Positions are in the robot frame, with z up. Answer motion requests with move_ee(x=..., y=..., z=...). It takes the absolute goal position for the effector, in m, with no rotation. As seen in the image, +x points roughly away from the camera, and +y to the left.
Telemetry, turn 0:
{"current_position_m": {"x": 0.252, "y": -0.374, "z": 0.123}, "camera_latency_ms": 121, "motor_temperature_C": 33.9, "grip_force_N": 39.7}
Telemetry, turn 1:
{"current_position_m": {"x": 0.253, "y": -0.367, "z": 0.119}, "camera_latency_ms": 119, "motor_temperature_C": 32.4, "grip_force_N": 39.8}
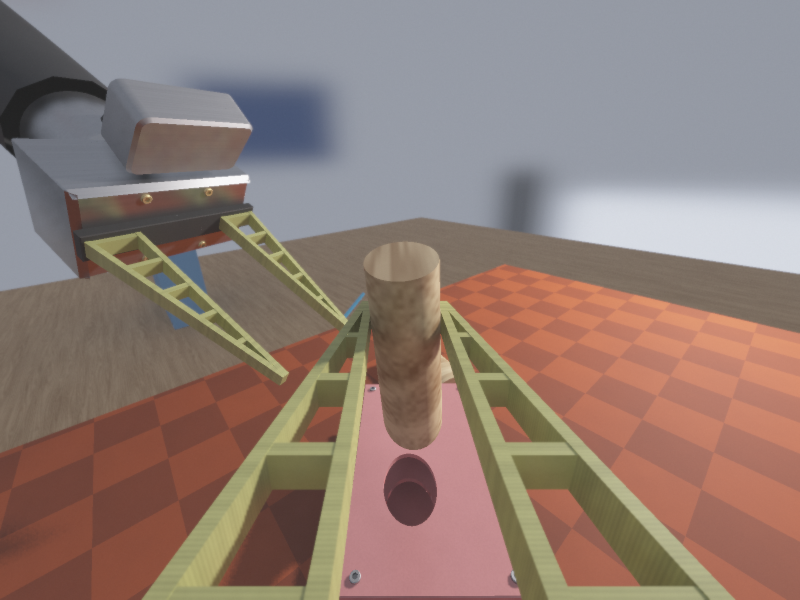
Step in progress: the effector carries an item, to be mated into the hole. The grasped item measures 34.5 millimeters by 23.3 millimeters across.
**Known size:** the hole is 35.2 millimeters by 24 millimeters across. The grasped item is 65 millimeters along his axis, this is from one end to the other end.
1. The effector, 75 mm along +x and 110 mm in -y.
move_ee(x=0.328, y=-0.477, z=0.119)
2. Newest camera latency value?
119 ms
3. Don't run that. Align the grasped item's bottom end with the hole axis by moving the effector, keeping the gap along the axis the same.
move_ee(x=0.254, y=-0.366, z=0.119)
